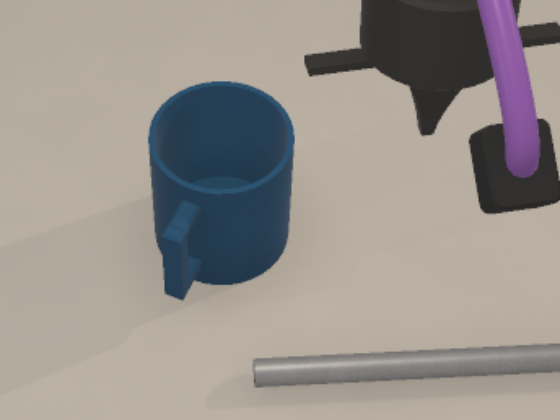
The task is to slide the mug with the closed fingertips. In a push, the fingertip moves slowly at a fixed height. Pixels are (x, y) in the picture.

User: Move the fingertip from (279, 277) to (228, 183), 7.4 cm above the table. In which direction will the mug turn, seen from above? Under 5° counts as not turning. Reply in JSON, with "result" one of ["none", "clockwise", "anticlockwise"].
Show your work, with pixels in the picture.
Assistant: In the picture, it goes mostly up.
The center of mass is at (217, 198). Projected to the push's height, it's at (217, 164).
The push's line passes through the center of mass.
Pushing up, through the center of mass, slides it with almost no turn.
Answer: {"result": "none"}
